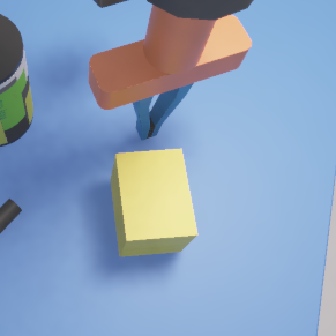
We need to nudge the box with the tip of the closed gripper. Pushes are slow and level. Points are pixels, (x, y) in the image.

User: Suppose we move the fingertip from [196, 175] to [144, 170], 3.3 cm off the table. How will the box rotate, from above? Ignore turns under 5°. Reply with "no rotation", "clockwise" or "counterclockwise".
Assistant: counterclockwise
